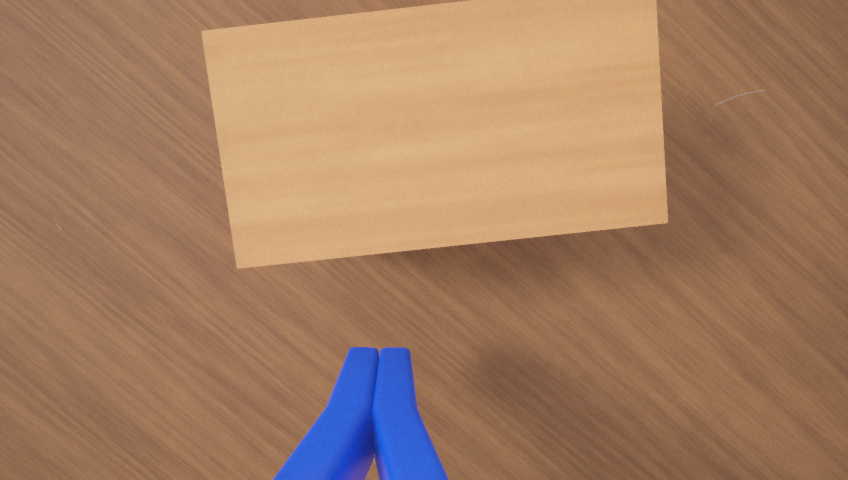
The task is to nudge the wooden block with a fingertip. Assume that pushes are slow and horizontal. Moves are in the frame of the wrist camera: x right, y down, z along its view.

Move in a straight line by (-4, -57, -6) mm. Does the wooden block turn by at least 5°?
Yes.
